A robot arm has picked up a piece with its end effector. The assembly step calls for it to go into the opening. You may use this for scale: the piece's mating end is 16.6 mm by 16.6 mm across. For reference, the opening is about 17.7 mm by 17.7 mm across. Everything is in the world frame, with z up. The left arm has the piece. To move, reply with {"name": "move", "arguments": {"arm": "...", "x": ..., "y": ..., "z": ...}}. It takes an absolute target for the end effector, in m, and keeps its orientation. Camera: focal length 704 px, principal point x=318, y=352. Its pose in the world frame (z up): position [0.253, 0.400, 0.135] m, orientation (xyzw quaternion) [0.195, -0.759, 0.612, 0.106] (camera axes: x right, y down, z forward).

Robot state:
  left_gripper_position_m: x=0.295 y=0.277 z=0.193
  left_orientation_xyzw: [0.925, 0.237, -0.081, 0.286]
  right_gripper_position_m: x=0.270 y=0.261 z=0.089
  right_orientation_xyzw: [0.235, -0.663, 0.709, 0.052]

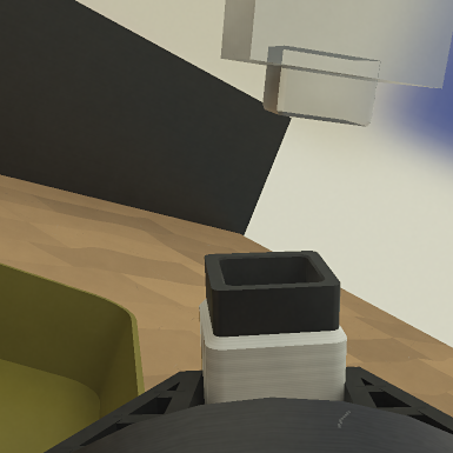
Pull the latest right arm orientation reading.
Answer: [0.235, -0.663, 0.709, 0.052]

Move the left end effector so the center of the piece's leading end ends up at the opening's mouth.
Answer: {"name": "move", "arguments": {"arm": "left", "x": 0.292, "y": 0.276, "z": 0.165}}
